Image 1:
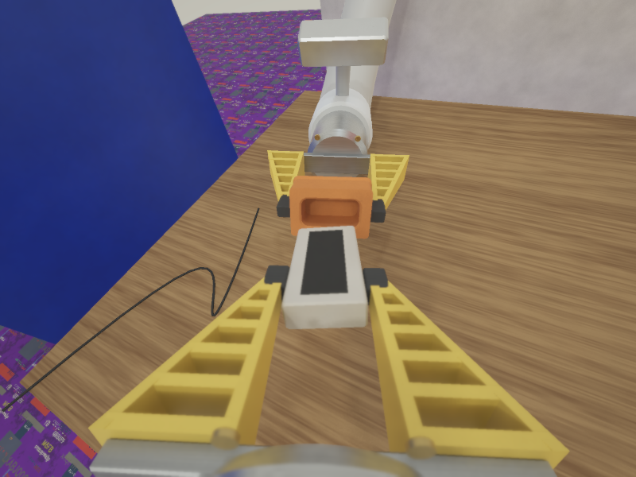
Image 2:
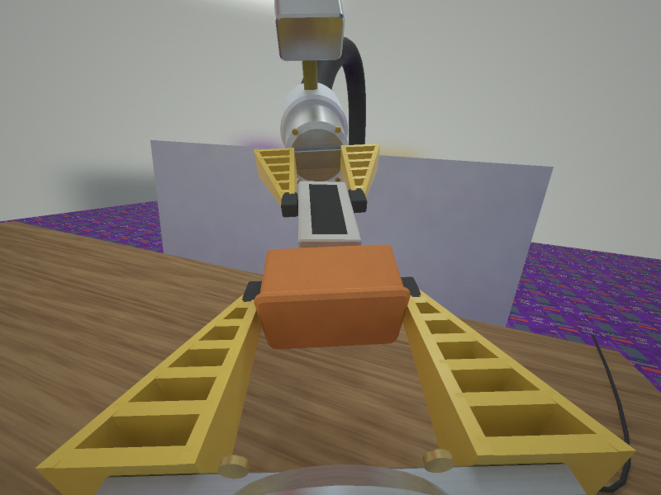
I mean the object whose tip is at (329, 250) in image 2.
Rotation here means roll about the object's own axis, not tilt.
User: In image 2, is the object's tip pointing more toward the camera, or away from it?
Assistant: toward
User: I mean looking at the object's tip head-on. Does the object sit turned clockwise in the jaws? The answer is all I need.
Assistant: yes
